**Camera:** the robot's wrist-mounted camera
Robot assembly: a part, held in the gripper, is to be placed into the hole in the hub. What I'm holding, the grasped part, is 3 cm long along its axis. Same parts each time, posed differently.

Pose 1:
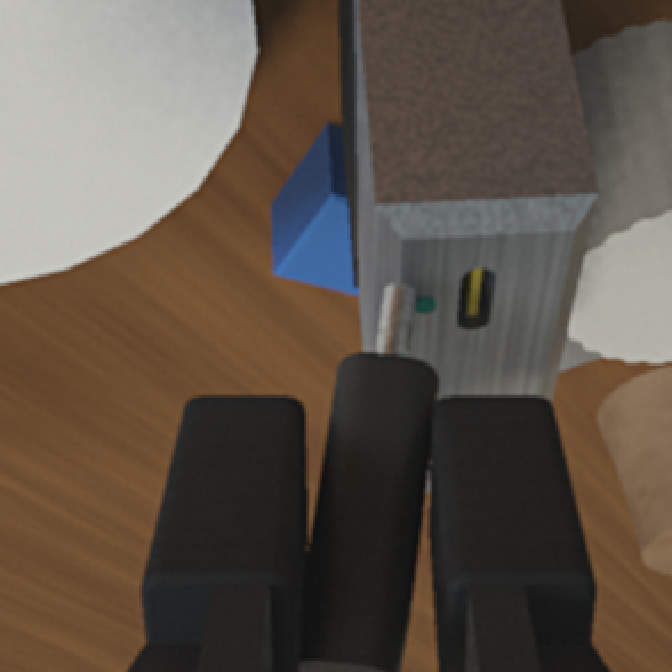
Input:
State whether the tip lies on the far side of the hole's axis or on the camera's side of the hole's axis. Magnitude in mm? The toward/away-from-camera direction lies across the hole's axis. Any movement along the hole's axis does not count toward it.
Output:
1.7 mm to the camera's side

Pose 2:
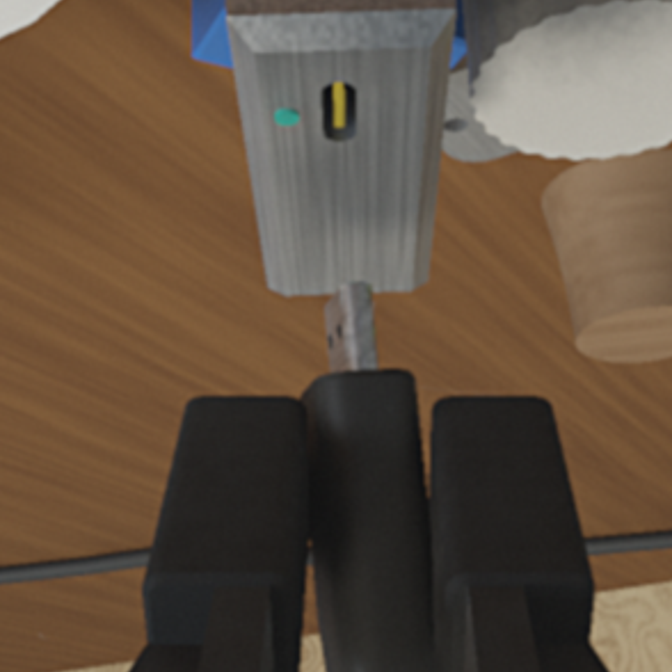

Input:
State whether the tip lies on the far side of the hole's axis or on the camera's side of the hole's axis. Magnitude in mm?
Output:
1.6 mm to the far side

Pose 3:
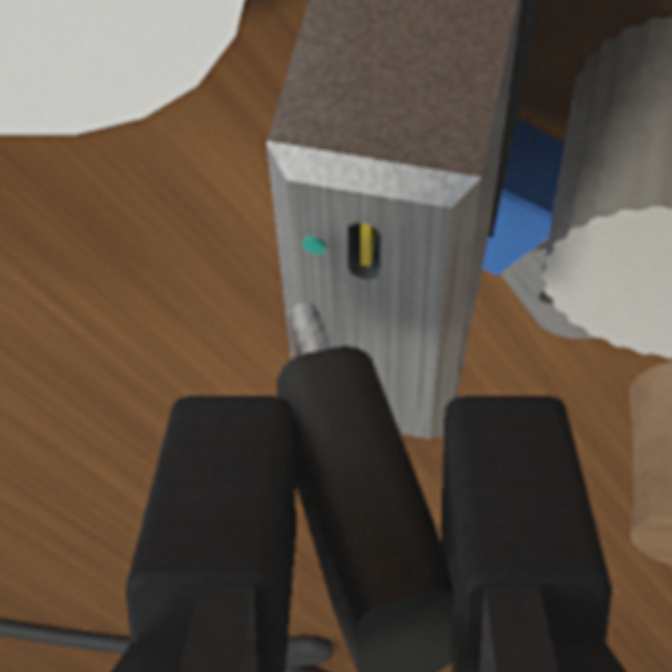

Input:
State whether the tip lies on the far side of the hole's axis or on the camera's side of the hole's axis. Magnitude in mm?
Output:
2.1 mm to the far side

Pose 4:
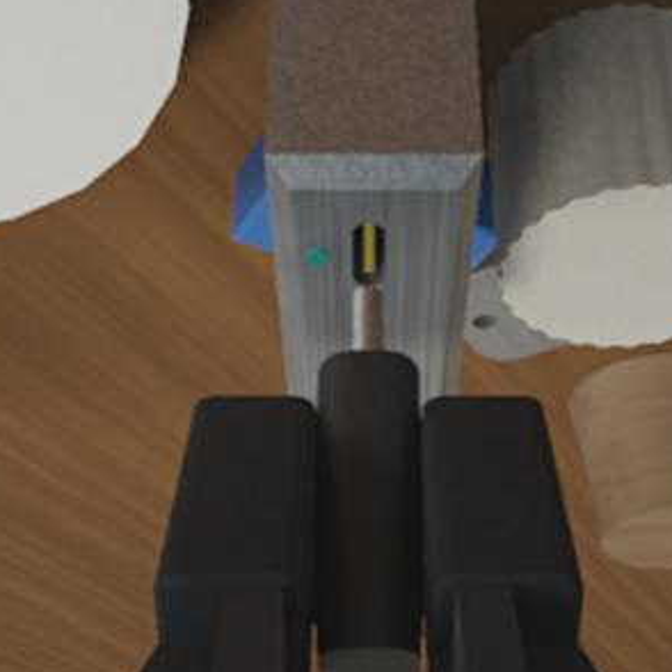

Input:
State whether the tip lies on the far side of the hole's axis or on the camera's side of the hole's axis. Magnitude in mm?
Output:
0.0 mm

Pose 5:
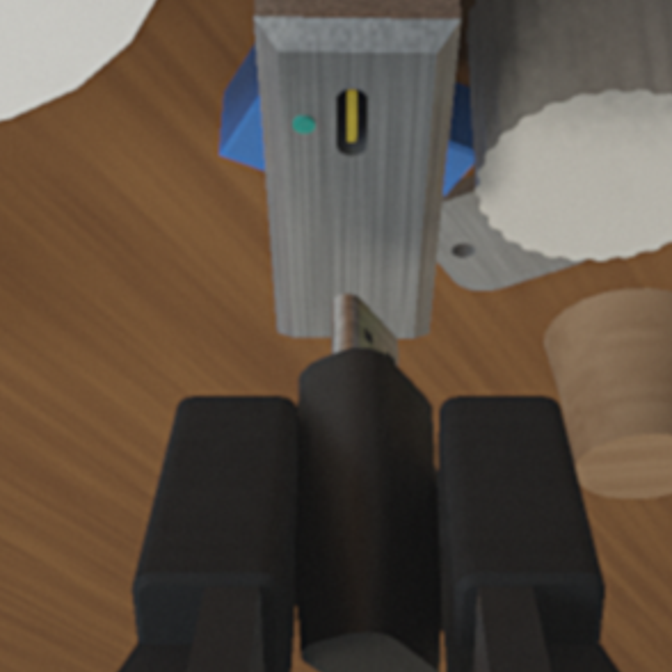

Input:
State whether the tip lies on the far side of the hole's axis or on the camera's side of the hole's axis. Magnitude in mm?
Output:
2.0 mm to the far side

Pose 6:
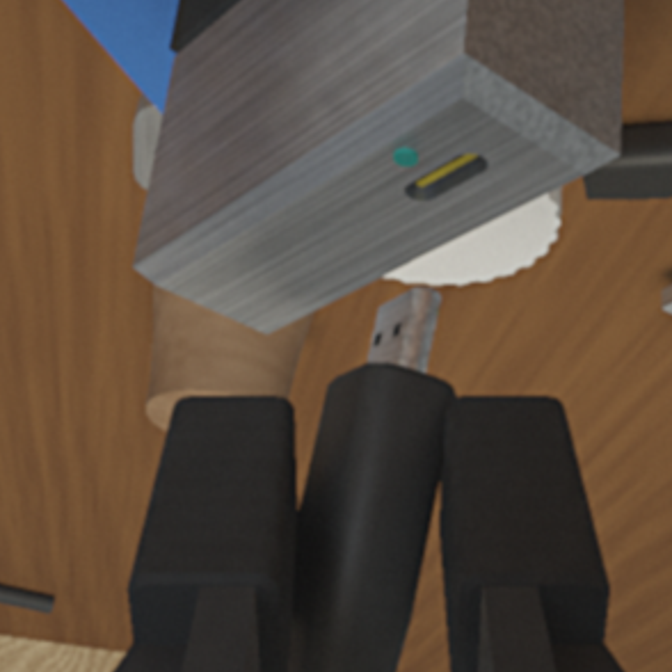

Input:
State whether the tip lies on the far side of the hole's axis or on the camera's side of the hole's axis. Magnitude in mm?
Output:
2.4 mm to the far side

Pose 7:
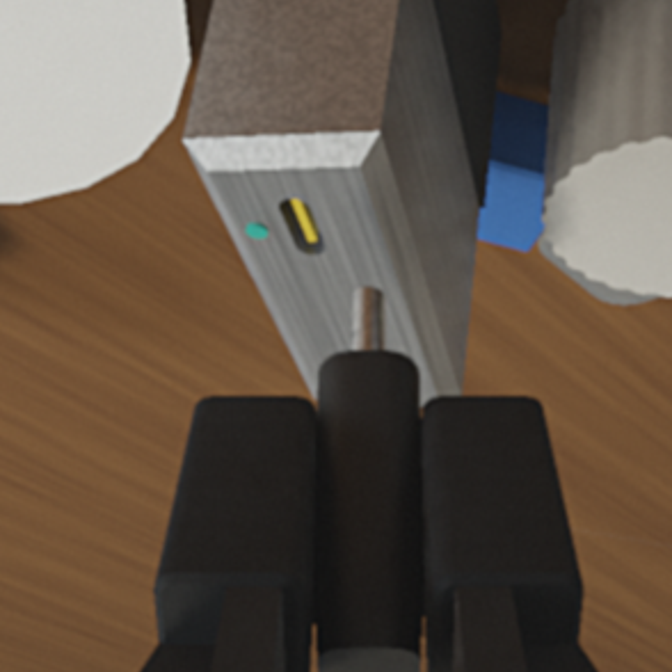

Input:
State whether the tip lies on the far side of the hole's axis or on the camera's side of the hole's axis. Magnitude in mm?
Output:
5.7 mm to the camera's side

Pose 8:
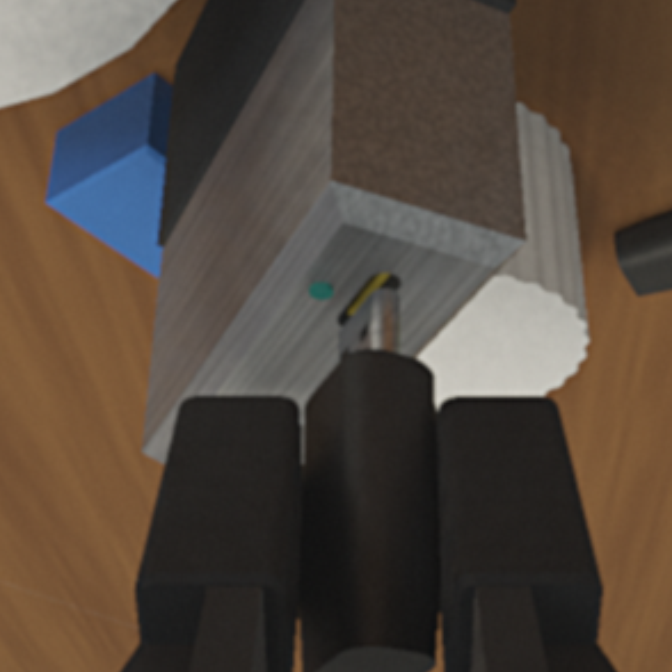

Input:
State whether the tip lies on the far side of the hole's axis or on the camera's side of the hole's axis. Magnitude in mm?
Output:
0.1 mm to the camera's side
